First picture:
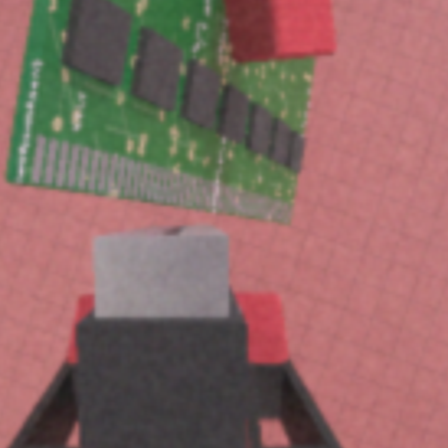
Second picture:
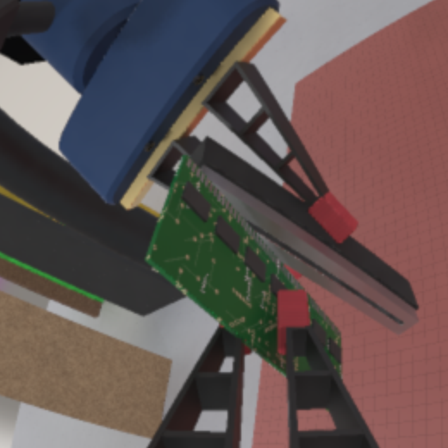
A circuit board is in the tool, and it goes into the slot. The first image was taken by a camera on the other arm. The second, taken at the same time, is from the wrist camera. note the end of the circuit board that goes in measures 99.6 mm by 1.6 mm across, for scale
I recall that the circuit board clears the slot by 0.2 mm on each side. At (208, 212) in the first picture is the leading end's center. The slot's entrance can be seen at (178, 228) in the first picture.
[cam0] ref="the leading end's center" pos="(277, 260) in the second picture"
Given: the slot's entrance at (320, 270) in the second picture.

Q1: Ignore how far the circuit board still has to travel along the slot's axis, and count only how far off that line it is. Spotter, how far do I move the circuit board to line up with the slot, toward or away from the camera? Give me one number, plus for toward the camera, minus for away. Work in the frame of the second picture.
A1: -9.4 mm

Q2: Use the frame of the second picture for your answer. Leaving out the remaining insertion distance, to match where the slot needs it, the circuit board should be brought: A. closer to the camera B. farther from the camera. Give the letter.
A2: B

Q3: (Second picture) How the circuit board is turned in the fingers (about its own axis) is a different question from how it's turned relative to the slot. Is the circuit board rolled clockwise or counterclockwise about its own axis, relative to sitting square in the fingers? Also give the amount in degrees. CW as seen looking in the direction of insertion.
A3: Counterclockwise, 31°

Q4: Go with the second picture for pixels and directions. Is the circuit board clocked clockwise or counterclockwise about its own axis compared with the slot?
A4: Clockwise

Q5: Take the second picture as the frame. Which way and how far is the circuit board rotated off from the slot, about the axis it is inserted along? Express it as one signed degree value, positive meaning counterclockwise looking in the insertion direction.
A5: -18°

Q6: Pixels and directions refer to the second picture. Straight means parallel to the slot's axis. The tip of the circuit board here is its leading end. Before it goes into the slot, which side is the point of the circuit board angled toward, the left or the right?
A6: It's angled toward the right.

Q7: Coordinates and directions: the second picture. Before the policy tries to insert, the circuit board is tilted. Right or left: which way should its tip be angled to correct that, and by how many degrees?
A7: Left, 7 degrees

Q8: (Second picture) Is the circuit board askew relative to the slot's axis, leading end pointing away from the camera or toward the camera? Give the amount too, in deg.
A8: Toward, 6°

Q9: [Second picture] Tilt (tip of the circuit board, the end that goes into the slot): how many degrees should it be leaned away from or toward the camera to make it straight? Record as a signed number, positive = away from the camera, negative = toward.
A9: 6°

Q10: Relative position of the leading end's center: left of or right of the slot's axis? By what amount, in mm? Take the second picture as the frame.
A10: Left, 14.3 mm

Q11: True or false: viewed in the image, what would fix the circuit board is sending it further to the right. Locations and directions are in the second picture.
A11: True
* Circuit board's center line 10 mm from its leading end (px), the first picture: (220, 138)
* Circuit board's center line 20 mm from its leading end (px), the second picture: (274, 308)
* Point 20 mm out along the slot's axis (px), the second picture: (328, 311)
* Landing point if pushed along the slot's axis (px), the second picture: (277, 256)
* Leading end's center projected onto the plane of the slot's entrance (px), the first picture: (209, 229)

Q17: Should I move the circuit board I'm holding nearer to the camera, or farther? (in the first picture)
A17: I should move it farther.

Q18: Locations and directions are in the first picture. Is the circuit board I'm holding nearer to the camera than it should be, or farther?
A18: It's nearer than it should be.
